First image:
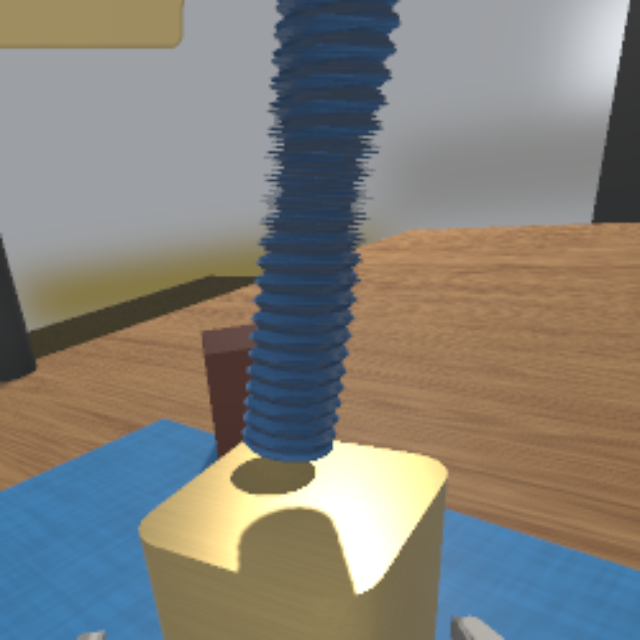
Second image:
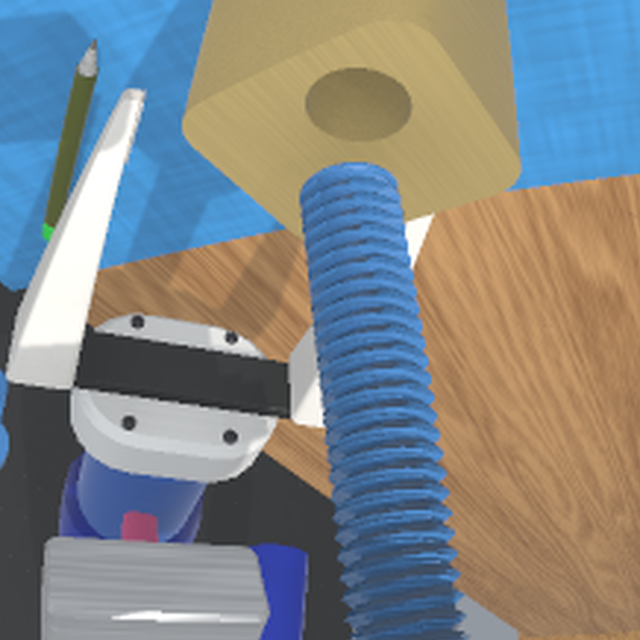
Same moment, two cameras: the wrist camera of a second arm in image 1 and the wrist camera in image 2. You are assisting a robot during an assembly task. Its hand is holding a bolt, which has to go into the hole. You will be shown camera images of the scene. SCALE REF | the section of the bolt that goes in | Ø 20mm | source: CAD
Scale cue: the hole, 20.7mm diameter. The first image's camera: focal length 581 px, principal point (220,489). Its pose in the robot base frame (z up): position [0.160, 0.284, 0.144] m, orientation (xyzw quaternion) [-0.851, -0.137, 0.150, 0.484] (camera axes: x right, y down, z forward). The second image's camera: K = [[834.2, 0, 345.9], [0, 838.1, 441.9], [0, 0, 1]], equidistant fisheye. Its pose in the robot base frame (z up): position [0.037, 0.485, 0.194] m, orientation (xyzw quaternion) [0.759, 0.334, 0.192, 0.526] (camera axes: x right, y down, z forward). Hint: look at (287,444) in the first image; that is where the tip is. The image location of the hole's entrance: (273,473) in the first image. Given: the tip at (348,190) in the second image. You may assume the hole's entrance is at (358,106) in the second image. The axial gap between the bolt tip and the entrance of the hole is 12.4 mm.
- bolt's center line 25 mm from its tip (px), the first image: (301,326)
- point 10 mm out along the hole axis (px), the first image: (269,436)
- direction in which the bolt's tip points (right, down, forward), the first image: [-0.05, 0.88, 0.47]
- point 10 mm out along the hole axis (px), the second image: (355,144)
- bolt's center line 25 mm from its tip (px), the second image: (364,301)
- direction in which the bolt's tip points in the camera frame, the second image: [-0.11, -0.94, 0.32]
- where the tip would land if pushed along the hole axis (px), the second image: (352,143)
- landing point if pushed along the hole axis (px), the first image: (291,494)
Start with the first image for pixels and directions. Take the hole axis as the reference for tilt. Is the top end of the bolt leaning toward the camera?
No
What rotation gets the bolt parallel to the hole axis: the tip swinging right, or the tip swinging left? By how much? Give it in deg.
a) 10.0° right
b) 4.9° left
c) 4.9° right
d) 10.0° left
a
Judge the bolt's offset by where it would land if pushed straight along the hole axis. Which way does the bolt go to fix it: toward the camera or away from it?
Away from the camera, 10.4 mm.
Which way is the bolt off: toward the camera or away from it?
Toward the camera, 10.4 mm.
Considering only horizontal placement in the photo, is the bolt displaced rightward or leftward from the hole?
It's displaced rightward.
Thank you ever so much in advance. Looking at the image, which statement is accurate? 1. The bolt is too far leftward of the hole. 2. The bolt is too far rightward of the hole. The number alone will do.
2
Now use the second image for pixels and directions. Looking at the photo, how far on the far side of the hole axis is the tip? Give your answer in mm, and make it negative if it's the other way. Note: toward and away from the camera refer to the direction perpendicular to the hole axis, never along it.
+11.0
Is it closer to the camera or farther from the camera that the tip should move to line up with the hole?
closer
